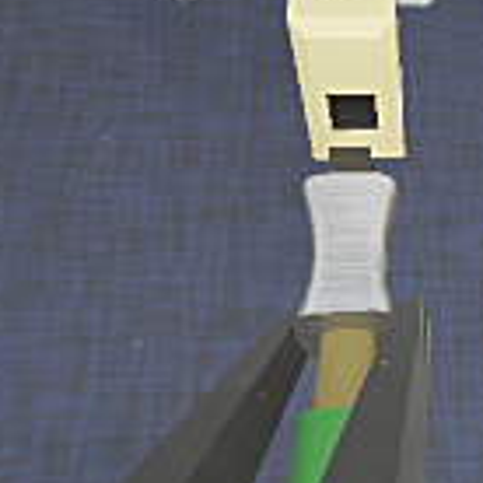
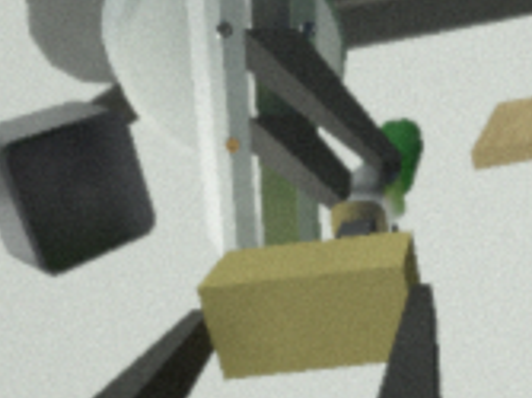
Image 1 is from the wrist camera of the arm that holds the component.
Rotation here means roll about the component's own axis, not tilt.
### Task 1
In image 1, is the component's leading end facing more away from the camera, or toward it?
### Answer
away

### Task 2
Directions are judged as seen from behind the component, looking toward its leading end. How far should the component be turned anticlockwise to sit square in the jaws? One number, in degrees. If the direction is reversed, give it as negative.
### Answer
11.7

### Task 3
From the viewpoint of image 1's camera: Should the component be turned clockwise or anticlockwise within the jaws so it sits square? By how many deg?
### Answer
anticlockwise, 11.7°
